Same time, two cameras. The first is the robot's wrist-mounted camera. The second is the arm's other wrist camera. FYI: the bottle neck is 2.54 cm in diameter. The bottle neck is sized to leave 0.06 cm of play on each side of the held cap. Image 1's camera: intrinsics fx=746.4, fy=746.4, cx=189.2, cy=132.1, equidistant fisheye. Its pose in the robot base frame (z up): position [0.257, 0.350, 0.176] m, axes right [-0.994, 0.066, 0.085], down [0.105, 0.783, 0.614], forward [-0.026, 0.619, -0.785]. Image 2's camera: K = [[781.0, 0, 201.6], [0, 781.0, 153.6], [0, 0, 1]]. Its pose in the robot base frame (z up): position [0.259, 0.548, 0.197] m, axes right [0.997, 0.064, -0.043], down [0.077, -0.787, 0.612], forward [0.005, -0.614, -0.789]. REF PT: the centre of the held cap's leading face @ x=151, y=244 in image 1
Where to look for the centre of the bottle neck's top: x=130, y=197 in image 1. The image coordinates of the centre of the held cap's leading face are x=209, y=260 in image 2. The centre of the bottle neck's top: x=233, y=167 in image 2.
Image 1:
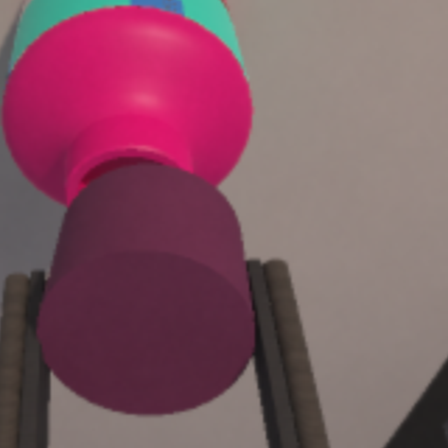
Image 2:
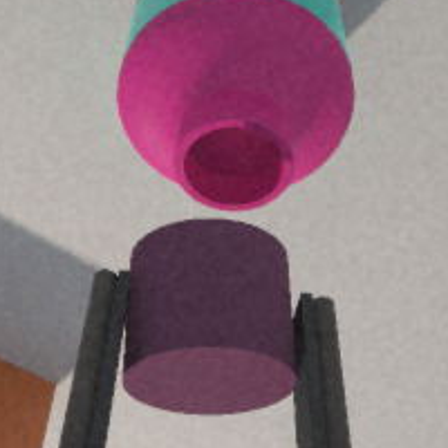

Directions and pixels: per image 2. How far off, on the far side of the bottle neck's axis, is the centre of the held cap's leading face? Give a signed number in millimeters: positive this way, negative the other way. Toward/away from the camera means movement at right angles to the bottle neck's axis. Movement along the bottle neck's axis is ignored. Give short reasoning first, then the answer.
Image 2: leading end at x=209, y=260, bottle neck at x=233, y=167
Image 1: leading end at x=151, y=244, bottle neck at x=130, y=197
Let g be the gap along the axis, d the offset away from image 2's camera, and s the offset to the right in image 2
s ≈ -4.3 mm
In image 2 it looks 18.0 mm out along the axis: 0.63 g + 0.78 d + 0.02 s = 18.0
In image 1 it looks 7.9 mm out along the axis: 0.68 g - 0.72 d + 0.11 s = 7.9
Solving: g = 19.9 mm, d = 7.1 mm
Answer: 7.1
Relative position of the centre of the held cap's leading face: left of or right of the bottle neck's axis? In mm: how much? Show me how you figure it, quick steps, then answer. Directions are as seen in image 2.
Leading end at x=209, y=260, bottle neck at x=233, y=167
Gap along the axis ≈ 19.9 mm
Pushed straight on, it lands at x=212, y=193
Its miss has a component of 20.3 px left
Scale that way ≈ 4.76 px/mm
Offset = 20.3 / 4.76 = 4.3 mm
Answer: left, 4.3 mm
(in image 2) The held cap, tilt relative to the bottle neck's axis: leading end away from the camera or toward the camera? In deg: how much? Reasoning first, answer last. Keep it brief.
Leading end at x=209, y=260
20 mm back along its center line: x=209, y=358
If it were straight, that would be at x=204, y=344
The difference has a component of 17.6 px away from the camera
At about 3.63 px/mm, that's 17.6 / 3.63 = 4.8 mm
Its tail end leans asin(4.8 / 20) = 14° that way, so its leading end points toward the camera
Answer: toward, 14 degrees
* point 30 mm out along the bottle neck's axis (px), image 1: x=135, y=321
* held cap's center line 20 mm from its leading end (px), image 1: x=146, y=320
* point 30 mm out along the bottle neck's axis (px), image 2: x=231, y=273
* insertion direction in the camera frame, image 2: [0.04, -0.61, 0.79]
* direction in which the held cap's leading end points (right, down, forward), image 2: [0.00, -0.79, 0.62]
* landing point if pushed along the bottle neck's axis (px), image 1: x=146, y=166
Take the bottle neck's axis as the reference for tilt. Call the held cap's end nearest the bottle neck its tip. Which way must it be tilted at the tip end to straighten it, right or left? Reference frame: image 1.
left
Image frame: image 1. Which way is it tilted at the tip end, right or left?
right
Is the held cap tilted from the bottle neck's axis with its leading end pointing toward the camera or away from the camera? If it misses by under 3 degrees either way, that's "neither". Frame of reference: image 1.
away
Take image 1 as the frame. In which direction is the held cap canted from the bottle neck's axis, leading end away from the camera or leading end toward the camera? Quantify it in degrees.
away, 14 degrees
